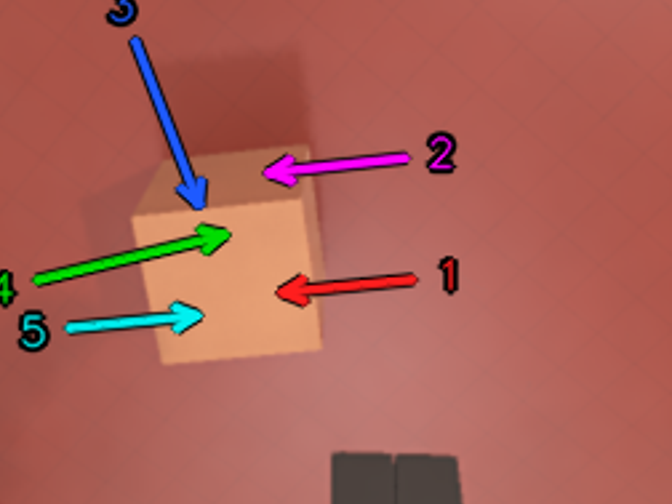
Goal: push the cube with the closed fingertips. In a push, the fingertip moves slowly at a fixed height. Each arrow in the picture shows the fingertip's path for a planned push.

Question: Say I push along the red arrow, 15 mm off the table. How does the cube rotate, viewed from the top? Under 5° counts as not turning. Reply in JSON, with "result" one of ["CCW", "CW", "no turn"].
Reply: {"result": "CW"}

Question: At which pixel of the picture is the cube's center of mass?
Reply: (238, 249)

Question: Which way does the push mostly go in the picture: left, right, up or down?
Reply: left

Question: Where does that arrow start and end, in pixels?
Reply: From (412, 279) to (282, 292)
